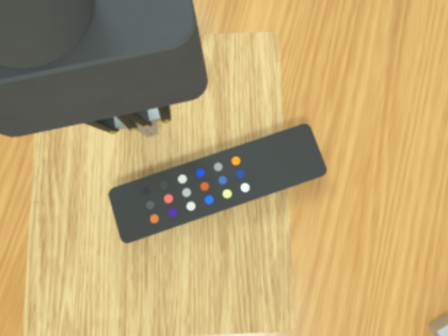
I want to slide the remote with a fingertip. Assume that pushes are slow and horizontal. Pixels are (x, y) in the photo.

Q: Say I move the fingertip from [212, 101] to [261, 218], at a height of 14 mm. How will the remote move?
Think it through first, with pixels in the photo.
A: In the photo, it goes mostly down.
The center of mass is at [218, 182].
The push's line passes right of the center of mass.
Pushing down, right of the center of mass, turns it clockwise.
Answer: It slides, and turns clockwise by about 40° (seen from above).
